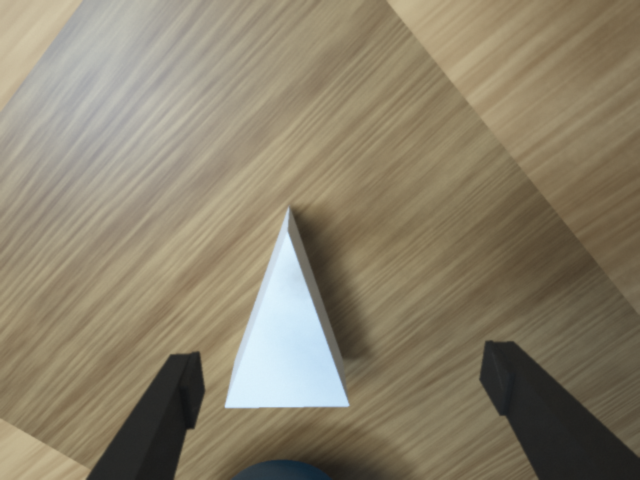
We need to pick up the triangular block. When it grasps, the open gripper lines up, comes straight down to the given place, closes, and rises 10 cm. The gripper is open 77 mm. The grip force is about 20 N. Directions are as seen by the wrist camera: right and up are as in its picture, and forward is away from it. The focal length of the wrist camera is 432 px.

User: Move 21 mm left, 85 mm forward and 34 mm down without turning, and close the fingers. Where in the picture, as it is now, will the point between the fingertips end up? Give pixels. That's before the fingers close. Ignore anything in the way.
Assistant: (290, 385)

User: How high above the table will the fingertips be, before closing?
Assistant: 20 mm

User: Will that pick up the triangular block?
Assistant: Yes.
